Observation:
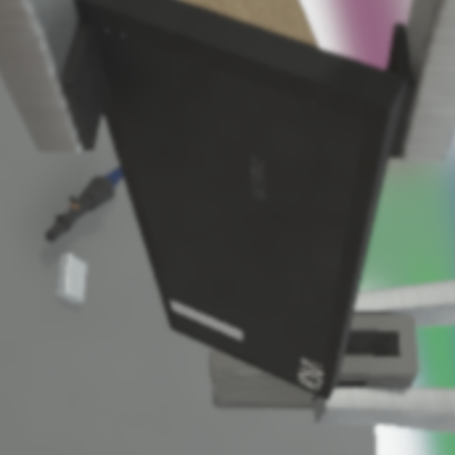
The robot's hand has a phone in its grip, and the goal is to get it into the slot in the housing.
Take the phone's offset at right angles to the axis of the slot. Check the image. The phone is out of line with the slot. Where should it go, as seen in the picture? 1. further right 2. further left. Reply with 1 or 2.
1

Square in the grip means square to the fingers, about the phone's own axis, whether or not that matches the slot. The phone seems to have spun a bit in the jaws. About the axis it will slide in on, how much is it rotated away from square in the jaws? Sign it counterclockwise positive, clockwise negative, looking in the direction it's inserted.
-25°

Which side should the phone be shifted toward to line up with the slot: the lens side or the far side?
the far side

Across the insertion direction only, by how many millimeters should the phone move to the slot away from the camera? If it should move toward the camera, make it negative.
+13.1 mm

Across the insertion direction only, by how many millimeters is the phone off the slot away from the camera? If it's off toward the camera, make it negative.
-13.1 mm

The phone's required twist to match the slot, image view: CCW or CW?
CCW
